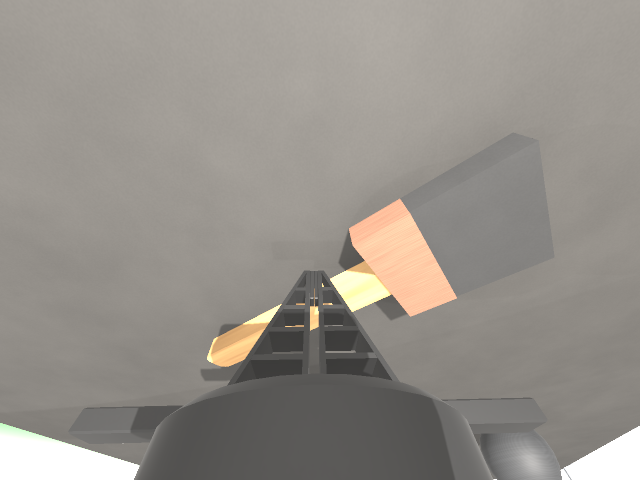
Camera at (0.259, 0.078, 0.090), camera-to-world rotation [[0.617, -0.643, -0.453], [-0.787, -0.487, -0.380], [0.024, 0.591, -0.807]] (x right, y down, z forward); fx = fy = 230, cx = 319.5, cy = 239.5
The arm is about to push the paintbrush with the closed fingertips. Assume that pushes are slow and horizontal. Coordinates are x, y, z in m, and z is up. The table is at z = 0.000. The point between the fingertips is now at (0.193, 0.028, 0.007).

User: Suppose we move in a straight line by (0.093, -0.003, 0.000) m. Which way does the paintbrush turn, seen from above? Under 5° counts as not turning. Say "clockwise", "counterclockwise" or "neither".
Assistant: clockwise

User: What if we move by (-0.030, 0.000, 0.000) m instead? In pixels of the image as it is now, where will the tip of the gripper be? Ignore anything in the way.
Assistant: (281, 305)
